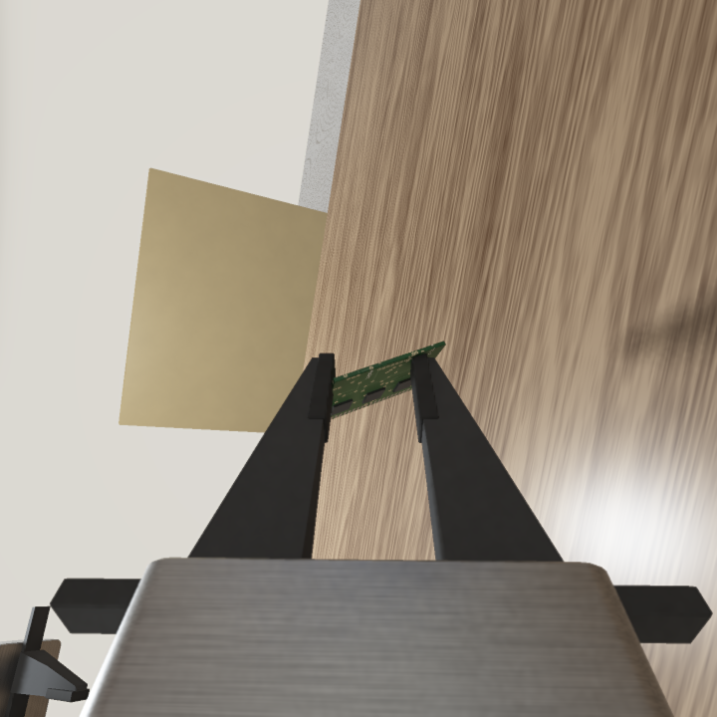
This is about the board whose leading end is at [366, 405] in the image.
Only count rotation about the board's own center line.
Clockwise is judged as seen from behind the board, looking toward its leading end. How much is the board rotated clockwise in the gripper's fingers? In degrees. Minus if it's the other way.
-25
